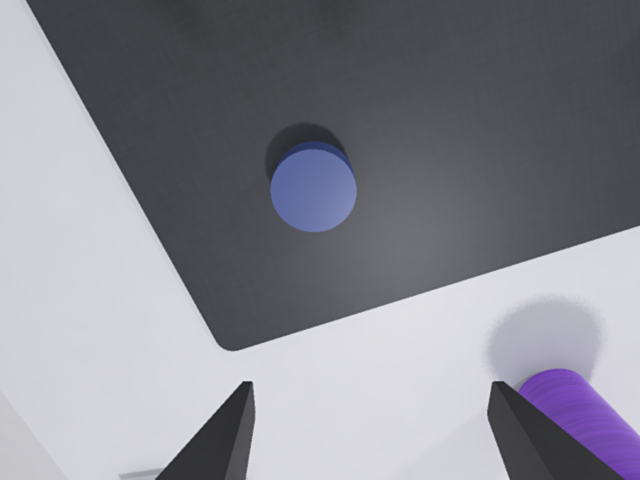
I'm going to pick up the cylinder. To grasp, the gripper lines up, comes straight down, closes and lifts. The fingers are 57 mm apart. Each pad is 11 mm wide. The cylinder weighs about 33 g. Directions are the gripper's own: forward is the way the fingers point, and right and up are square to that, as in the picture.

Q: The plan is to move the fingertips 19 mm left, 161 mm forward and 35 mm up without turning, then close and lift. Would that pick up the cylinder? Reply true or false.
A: false
